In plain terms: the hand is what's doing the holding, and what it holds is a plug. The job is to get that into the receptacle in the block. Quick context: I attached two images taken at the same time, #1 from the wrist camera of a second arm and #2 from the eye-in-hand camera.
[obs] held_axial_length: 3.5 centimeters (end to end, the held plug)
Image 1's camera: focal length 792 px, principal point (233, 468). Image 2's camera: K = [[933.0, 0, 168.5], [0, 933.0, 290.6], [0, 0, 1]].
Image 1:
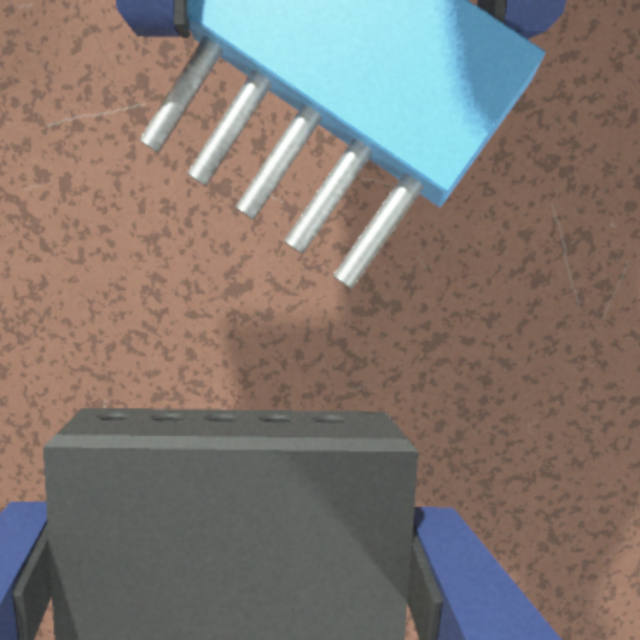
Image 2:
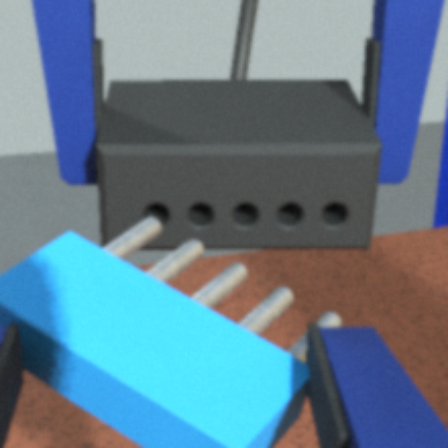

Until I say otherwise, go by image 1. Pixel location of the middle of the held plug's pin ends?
(244, 213)
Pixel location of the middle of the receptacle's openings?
(222, 417)
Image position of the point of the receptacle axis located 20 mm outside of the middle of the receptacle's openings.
(222, 279)
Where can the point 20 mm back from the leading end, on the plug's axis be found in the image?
(333, 79)
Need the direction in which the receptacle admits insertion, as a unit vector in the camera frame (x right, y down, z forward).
[-0.01, 0.96, 0.28]
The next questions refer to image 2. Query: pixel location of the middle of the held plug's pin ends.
(238, 271)
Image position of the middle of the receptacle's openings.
(245, 215)
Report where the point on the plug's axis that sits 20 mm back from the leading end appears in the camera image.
(162, 335)
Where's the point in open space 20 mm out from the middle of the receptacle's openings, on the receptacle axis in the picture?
(253, 267)
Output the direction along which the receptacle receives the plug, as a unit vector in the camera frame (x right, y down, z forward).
[0.01, -0.49, 0.87]
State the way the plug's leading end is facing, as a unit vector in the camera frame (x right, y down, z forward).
[0.57, -0.45, 0.69]
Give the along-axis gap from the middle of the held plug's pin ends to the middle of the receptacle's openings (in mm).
28.7
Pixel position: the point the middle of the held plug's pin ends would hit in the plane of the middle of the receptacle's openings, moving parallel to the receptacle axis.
(229, 195)
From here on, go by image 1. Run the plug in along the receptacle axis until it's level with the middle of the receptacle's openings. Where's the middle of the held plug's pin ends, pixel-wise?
(242, 424)
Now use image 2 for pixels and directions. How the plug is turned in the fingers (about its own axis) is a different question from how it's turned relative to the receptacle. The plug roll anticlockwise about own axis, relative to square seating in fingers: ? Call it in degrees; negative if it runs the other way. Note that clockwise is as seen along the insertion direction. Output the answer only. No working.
-11
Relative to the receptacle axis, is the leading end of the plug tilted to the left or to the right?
Right
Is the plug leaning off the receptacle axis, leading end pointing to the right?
Yes
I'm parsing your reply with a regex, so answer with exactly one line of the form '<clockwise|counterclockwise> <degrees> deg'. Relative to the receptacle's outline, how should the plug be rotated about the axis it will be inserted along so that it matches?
counterclockwise 12 deg
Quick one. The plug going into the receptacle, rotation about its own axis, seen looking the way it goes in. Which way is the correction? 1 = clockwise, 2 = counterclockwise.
2
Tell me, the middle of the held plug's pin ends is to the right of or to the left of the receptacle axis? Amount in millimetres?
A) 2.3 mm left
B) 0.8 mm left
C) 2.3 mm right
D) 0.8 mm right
A
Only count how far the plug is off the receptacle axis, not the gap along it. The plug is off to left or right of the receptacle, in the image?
Left
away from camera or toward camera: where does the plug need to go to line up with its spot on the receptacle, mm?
away from camera, 4.3 mm
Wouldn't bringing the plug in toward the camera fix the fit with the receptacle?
No
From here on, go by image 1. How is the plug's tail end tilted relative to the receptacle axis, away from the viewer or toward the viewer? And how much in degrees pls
3° away
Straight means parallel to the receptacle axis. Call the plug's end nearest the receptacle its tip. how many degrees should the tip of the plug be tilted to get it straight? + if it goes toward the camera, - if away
-3°
